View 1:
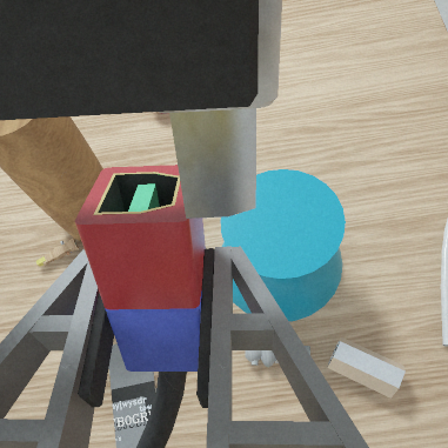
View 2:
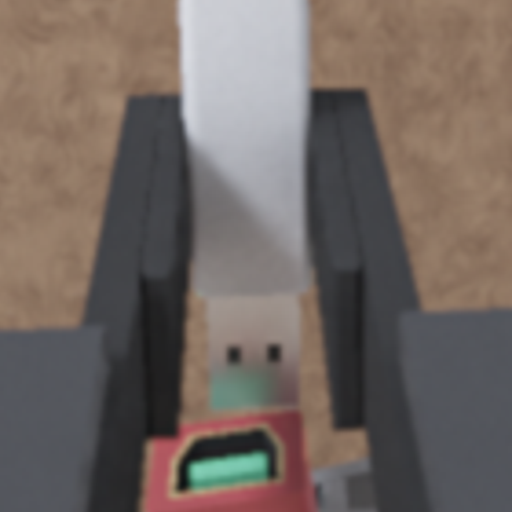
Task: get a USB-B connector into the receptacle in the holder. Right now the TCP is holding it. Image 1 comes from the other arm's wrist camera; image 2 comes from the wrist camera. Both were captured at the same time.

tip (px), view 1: (221, 195)

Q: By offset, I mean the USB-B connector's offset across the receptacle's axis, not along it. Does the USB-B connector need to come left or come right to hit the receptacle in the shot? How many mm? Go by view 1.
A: Left, 9.0 mm

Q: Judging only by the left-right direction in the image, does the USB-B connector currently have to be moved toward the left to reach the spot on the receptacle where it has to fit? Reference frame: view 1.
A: Yes
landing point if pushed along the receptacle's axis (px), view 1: (221, 199)

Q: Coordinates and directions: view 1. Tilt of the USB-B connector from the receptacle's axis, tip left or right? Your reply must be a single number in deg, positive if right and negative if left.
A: +1

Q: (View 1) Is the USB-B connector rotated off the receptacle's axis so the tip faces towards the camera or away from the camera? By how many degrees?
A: 7° away

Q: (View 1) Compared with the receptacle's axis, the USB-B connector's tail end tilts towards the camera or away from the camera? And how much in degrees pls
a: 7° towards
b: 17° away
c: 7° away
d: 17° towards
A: a
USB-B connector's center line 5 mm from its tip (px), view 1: (218, 154)
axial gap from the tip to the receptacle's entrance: 0.06 cm
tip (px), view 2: (255, 388)
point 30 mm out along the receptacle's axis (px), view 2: (171, 135)
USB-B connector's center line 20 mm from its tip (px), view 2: (249, 187)

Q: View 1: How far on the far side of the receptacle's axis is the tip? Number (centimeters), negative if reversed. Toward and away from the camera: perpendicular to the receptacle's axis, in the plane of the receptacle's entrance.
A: -0.41
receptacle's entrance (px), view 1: (141, 191)
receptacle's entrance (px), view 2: (227, 459)
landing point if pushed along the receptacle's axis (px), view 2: (256, 394)

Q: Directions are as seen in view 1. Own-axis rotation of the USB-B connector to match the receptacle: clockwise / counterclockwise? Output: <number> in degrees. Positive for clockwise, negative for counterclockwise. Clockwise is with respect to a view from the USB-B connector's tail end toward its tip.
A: +1
